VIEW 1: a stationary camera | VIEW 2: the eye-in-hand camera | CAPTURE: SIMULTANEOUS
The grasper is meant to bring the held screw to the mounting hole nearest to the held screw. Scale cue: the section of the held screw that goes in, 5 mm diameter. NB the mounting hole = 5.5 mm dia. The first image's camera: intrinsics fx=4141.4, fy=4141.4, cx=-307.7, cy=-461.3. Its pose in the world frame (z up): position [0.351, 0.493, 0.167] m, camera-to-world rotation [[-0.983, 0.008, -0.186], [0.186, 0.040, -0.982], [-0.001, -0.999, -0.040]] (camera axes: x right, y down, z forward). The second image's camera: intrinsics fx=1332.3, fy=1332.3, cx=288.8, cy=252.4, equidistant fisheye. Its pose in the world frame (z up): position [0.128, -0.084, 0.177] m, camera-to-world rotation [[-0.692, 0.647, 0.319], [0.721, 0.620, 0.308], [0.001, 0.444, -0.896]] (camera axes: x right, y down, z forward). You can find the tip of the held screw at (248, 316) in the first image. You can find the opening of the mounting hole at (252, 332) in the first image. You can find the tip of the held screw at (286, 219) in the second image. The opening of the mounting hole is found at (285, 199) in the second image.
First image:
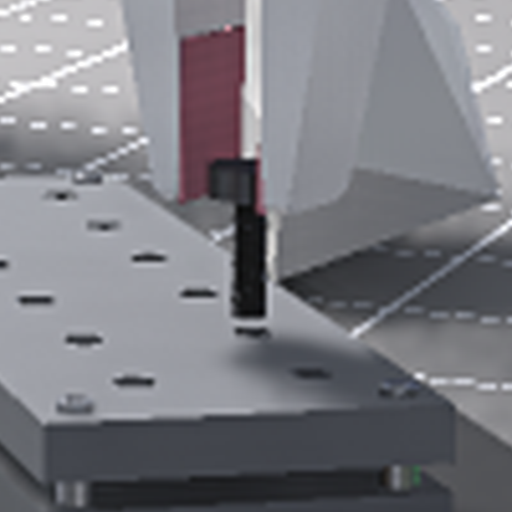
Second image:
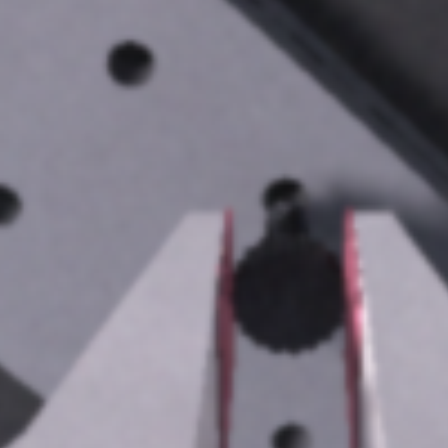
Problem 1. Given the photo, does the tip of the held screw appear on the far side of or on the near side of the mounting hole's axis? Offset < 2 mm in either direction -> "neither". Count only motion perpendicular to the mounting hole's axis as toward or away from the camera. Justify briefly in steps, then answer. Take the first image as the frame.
The first image: tip at (248, 316), mounting hole at (252, 332)
The second image: tip at (286, 219), mounting hole at (285, 199)
Let g be the gap along the axis, d the offset away from the first image's camera, and s the offset to the right in the first image
s ≈ -0.6 mm
In the first image it looks 2.1 mm out along the axis: 0.97 g + 0.23 d = 2.1
In the second image it looks 2.3 mm out along the axis: 0.41 g - 0.81 d - 0.43 s = 2.3
Solving: g = 2.5 mm, d = -1.3 mm
Answer: neither
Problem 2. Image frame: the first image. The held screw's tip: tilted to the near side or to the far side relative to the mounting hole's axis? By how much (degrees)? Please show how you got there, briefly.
If it were straight, the held screw would be seen about 77° from end-on
It's seen about 77° from end-on
Its tail end leans 77 - 77 = 0°
Answer: 0°
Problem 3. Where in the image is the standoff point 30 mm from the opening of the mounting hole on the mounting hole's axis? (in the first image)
(253, 112)
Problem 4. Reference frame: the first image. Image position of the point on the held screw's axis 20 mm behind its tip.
(251, 169)
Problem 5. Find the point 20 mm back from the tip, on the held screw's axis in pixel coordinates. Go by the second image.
(289, 301)
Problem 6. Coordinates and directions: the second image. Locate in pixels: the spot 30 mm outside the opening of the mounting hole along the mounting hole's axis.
(285, 328)
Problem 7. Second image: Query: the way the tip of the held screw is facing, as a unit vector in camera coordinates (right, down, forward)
[-0.01, -0.43, 0.90]
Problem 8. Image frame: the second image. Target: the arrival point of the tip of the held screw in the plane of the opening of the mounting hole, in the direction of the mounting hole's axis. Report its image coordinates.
(286, 210)
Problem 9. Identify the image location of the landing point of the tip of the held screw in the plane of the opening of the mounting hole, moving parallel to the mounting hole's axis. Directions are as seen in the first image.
(248, 334)
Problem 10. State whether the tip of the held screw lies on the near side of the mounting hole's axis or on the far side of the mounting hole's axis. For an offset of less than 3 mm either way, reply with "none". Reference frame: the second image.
none
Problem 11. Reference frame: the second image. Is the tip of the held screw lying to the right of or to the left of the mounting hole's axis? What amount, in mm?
right, 0.1 mm
